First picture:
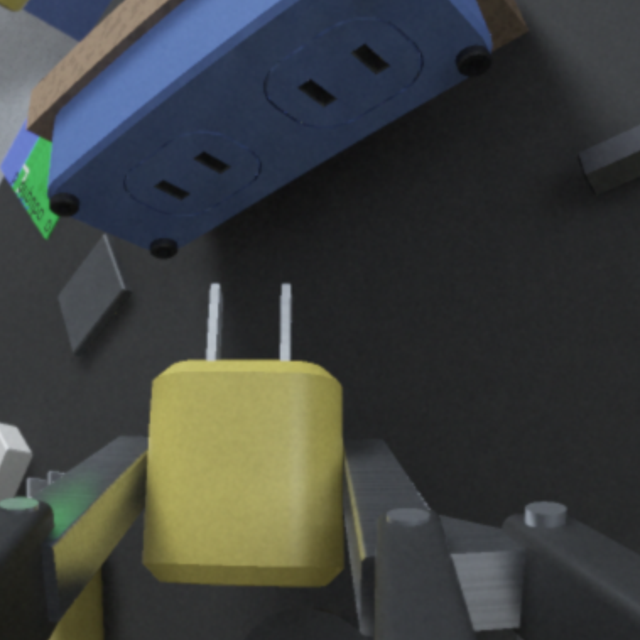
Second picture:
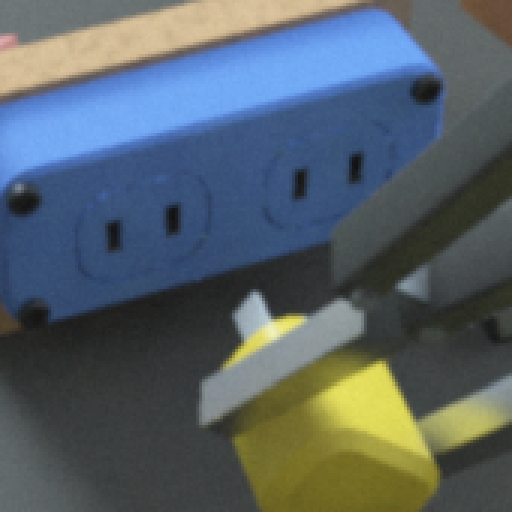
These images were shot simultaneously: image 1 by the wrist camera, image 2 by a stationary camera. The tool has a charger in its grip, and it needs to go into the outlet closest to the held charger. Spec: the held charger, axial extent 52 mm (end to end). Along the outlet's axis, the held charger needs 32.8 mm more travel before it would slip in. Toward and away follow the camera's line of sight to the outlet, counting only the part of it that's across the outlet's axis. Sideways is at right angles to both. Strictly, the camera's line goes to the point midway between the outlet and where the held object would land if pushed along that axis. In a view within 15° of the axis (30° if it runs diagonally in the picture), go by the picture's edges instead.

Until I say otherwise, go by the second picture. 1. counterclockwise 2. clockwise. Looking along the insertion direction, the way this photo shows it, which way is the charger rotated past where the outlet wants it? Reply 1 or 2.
2
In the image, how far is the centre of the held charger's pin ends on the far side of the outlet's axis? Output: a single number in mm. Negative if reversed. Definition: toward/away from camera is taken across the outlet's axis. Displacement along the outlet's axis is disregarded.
6.6
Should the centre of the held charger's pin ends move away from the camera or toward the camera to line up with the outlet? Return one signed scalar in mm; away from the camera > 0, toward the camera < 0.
-6.6
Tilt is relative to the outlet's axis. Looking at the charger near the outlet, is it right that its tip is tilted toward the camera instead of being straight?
No
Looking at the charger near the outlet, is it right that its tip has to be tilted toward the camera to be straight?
Yes
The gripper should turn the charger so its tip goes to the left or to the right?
So the tip goes to the left.
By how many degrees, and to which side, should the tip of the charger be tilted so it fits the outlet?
7° to the left
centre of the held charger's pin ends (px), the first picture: (251, 290)
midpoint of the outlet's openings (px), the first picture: (191, 176)
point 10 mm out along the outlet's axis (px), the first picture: (193, 215)
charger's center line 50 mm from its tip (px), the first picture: (244, 570)
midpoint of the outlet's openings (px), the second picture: (143, 228)
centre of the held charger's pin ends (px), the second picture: (270, 315)
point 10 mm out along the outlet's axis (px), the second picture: (162, 258)
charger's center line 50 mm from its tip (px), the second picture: (351, 492)
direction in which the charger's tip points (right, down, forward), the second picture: [-0.25, -0.69, 0.67]
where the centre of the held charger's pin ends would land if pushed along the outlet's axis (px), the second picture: (203, 216)
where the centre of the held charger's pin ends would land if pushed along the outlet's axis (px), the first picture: (239, 150)
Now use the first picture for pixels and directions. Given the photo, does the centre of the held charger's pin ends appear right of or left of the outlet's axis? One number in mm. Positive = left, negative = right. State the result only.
-10.4
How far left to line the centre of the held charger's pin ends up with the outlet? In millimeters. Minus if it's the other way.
10.4
